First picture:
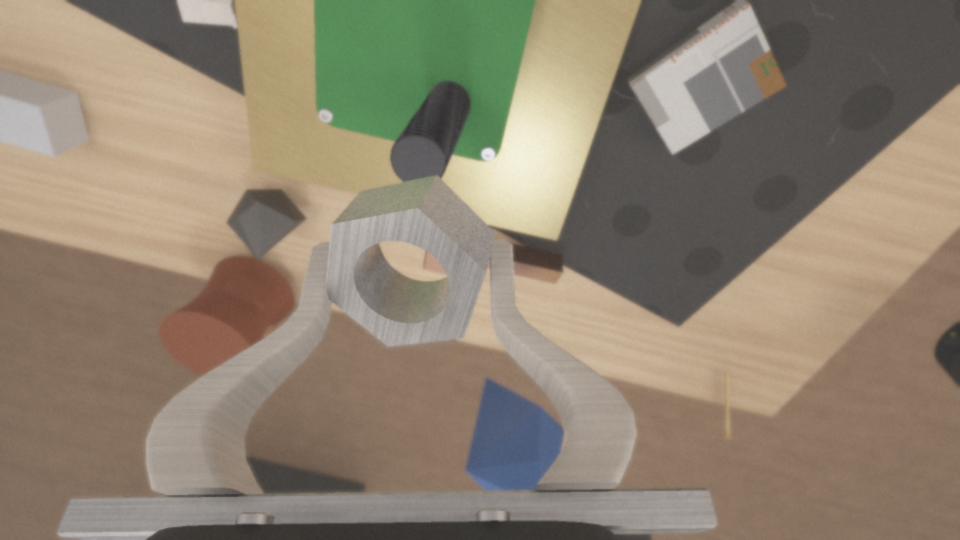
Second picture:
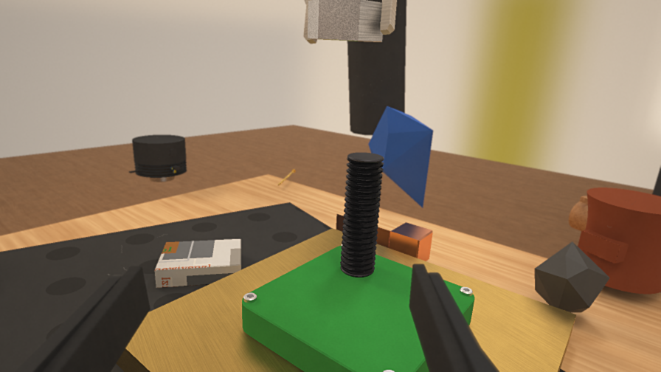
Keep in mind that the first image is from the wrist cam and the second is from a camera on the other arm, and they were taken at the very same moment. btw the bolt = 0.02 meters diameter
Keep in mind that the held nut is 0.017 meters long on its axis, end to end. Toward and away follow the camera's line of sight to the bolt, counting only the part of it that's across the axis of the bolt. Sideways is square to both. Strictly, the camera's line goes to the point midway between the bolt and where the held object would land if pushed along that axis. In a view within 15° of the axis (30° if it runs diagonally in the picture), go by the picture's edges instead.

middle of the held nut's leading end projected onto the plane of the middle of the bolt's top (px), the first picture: [457, 152]
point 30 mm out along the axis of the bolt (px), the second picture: [370, 97]
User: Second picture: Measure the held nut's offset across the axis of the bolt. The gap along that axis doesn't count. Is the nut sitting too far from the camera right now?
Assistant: Yes
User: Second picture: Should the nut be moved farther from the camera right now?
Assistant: No
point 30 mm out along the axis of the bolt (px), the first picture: [394, 205]
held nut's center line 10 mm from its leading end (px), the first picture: [410, 266]
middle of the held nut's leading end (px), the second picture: [344, 40]
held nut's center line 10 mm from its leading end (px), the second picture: [345, 18]
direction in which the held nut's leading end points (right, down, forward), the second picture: [-0.04, 0.94, 0.35]
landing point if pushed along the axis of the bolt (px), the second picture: [338, 153]
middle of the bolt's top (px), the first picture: [417, 162]
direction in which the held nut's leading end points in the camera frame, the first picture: [0.14, -0.55, 0.83]
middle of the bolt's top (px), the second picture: [365, 156]
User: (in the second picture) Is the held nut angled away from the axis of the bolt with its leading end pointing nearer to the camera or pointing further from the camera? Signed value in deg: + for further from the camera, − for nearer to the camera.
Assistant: +4
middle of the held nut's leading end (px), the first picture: [421, 244]
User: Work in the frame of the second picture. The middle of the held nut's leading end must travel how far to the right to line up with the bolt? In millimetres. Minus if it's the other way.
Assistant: +14.6
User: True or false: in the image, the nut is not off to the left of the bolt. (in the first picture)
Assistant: True
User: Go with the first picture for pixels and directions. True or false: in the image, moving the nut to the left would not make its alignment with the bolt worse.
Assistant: True
